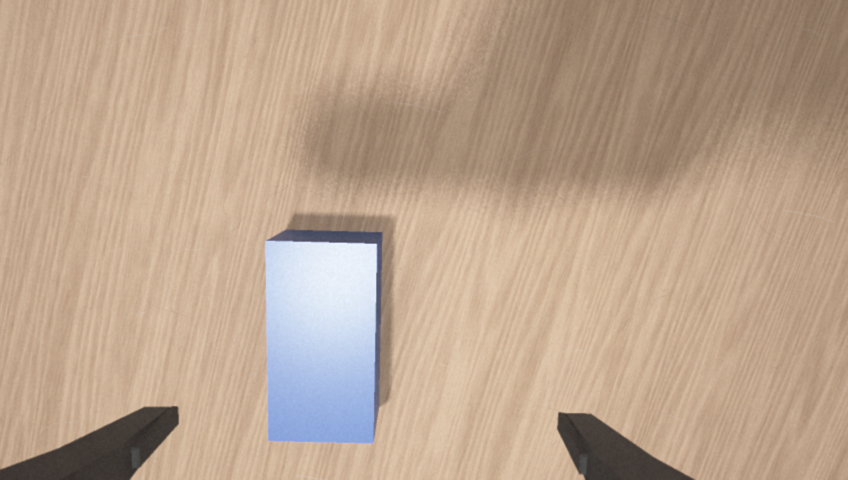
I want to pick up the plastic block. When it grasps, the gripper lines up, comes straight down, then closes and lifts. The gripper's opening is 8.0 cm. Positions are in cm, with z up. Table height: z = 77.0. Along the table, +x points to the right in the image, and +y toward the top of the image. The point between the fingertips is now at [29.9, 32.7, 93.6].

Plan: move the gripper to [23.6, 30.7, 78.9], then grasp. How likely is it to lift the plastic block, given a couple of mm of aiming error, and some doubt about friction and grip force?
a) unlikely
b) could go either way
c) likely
a
